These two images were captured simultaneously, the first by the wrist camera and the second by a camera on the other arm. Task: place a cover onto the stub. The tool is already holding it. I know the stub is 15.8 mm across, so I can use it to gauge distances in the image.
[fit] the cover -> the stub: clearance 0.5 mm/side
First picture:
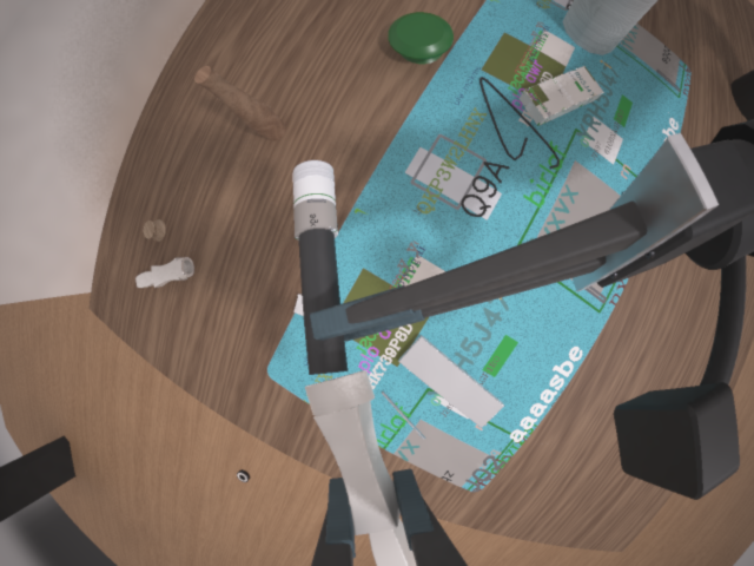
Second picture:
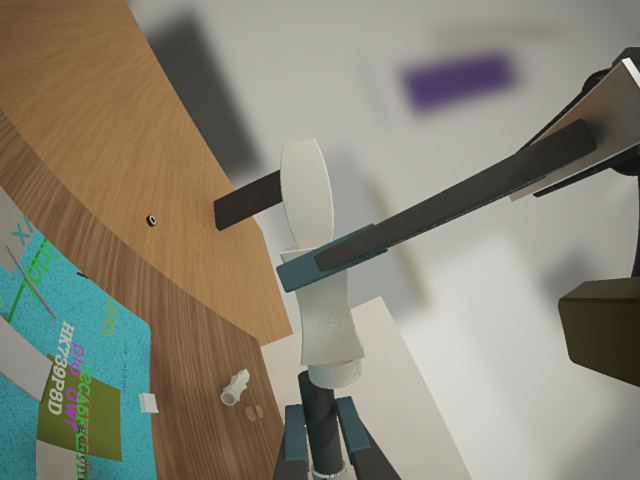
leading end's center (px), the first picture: [335, 378]
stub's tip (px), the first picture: [328, 373]
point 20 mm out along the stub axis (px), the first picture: [334, 422]
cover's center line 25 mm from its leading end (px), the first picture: [355, 442]
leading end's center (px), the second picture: [336, 373]
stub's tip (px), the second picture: [314, 374]
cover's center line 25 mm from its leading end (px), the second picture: [327, 323]
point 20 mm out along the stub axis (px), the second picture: [309, 334]
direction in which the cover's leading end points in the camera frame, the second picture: [0.15, 0.98, 0.09]
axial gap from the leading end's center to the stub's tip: 2 mm
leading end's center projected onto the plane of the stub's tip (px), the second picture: [336, 377]
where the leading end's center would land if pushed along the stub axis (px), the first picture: [335, 372]
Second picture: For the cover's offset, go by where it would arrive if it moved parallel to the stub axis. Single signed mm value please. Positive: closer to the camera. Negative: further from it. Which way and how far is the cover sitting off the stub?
7
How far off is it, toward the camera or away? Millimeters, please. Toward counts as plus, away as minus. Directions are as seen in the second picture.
+7 mm
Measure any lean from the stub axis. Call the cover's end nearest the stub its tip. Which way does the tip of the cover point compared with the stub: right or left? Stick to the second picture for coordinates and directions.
Right
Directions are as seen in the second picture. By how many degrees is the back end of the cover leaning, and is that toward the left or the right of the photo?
2°, toward the left.
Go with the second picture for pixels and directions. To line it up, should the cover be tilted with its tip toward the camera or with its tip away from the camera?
Tilt it 9° with its tip toward the camera.
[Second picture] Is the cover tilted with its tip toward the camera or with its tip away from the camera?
It's tilted 9° with its tip away from the camera.
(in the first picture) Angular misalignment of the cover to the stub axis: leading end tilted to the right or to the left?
left
